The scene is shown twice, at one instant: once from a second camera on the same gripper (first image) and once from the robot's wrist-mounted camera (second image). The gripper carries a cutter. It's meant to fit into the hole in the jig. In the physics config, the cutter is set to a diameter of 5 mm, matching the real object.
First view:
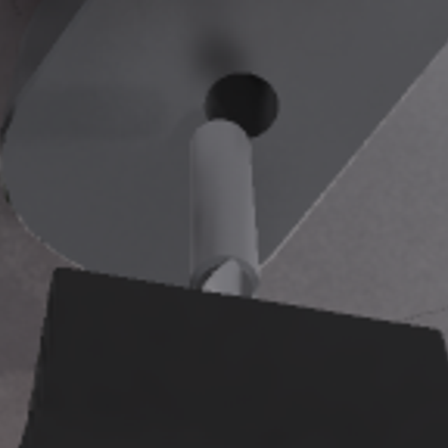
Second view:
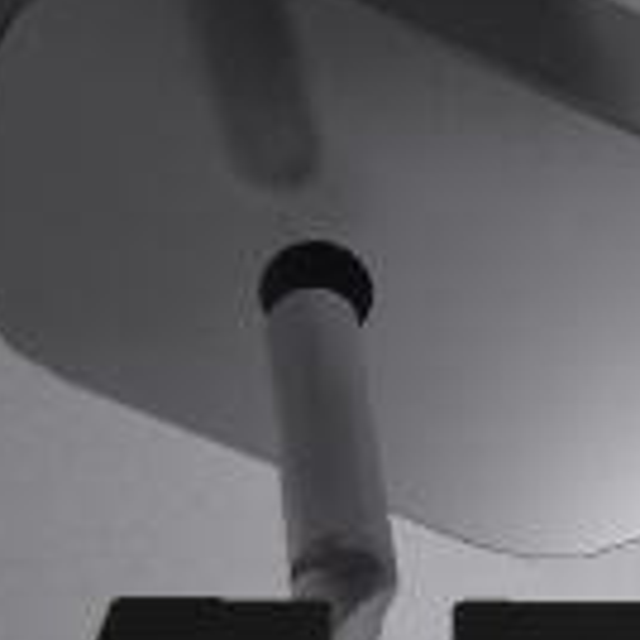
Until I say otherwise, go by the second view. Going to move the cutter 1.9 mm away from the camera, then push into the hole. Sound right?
No. Swing the cutter's tail end 5 deg left, pivoting on its leading end. Then make that move, and slide it straight in.
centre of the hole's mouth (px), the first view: [241, 106]
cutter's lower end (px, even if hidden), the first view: [219, 145]
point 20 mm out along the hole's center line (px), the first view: [243, 218]
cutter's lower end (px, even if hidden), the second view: [311, 326]
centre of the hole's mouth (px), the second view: [316, 293]
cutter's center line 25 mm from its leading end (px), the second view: [342, 564]
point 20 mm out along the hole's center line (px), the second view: [305, 464]
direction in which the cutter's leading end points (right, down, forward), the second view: [-0.09, -0.49, 0.87]
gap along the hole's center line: 8.2 mm
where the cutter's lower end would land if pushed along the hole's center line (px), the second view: [315, 262]
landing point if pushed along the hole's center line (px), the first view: [219, 102]
